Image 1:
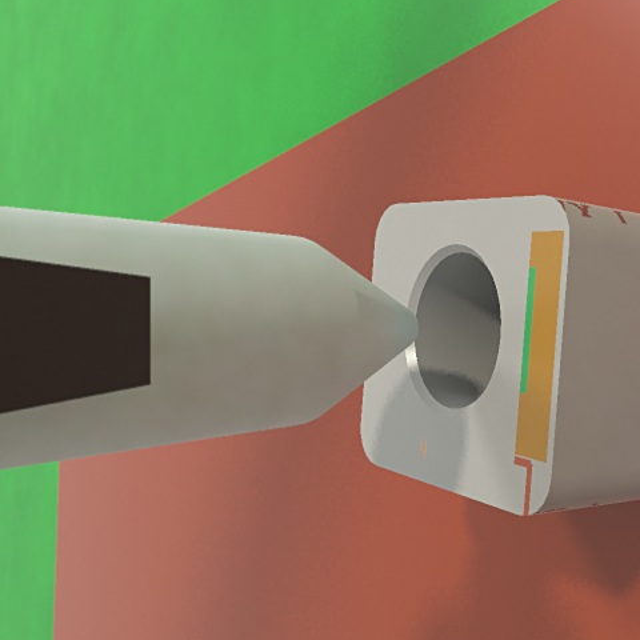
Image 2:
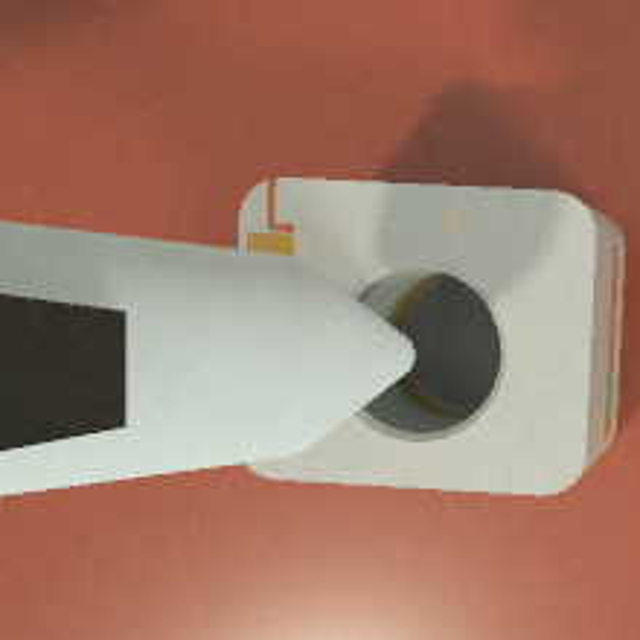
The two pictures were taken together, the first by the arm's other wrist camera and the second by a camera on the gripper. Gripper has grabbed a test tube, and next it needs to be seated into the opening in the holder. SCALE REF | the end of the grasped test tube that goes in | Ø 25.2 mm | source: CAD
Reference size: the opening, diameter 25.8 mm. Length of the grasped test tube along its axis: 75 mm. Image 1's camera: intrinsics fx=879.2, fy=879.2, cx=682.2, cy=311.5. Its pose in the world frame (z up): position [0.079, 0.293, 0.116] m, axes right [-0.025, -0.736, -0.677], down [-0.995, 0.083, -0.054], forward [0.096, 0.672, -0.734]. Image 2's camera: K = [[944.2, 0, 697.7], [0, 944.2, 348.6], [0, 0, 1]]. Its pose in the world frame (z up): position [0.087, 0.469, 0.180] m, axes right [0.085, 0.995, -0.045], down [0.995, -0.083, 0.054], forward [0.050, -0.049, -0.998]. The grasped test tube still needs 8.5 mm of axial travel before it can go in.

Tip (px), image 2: [397, 354]
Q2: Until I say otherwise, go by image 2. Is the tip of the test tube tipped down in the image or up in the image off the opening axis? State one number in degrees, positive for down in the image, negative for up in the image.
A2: 6
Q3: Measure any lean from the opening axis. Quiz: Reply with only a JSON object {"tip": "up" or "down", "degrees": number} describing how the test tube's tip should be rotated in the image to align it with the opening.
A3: {"tip": "up", "degrees": 6}
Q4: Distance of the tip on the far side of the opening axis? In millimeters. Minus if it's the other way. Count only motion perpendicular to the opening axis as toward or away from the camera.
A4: 0
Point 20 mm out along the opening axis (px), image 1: [331, 324]
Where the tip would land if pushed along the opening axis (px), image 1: [449, 329]
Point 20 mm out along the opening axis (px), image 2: [365, 360]
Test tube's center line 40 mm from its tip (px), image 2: [142, 357]
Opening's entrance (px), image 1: [449, 329]
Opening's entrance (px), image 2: [416, 351]
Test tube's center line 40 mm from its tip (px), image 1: [164, 333]
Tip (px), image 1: [402, 327]
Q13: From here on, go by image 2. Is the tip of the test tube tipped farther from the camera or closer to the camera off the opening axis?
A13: Closer
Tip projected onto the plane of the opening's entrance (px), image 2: [417, 351]
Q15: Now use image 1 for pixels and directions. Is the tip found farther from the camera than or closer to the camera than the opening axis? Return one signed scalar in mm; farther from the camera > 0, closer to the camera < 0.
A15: 0
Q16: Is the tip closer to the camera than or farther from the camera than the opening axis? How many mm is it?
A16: 0 mm
